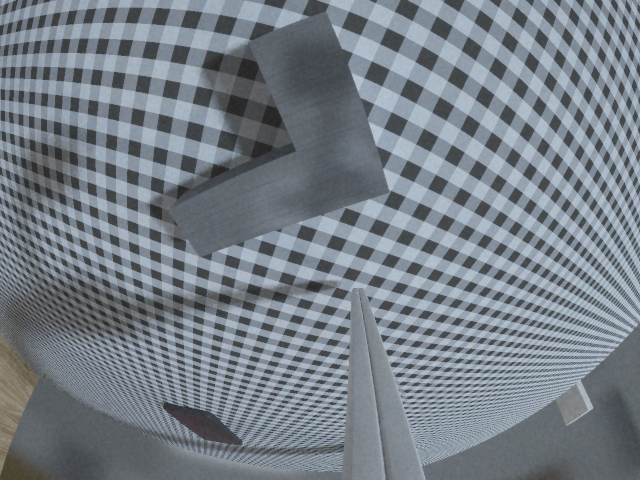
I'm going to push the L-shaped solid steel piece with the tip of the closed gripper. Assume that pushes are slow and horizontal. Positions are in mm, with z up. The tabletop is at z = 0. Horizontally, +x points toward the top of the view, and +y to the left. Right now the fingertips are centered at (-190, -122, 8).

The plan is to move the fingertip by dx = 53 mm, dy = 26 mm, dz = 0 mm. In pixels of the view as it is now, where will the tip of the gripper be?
(294, 179)

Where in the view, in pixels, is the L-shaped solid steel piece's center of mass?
(283, 156)

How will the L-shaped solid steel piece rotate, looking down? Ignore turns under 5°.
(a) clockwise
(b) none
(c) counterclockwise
b

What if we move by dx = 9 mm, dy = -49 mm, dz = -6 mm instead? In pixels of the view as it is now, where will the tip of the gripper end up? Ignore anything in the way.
(454, 265)

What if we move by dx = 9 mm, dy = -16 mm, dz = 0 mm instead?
(394, 276)
